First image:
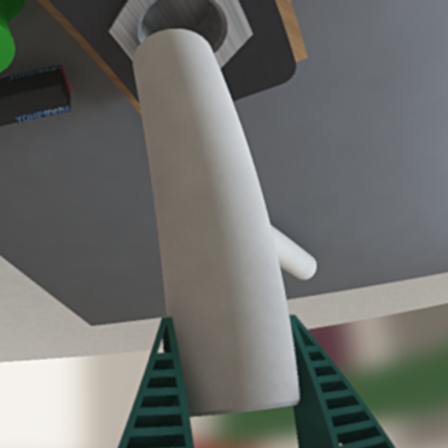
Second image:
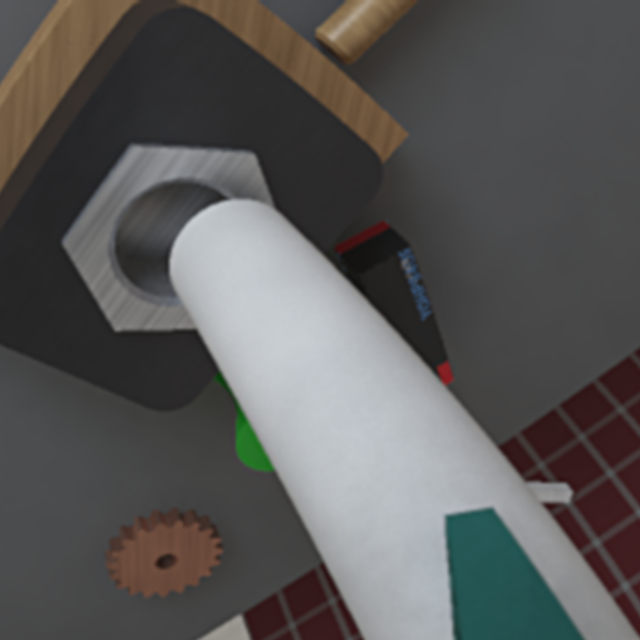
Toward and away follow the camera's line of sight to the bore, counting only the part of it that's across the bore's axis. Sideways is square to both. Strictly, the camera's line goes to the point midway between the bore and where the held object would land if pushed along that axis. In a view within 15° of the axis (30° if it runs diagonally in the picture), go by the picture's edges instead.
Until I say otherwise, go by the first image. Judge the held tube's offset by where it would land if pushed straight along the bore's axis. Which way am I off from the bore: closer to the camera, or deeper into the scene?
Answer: Deeper into the scene.
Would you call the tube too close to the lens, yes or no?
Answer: No
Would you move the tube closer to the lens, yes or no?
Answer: Yes
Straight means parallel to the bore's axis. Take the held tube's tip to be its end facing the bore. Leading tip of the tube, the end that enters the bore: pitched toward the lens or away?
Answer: Toward the lens
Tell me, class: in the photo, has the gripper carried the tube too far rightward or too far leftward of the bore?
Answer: It has carried it too far leftward.
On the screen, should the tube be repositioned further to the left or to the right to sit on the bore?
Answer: It should be repositioned further to the right.
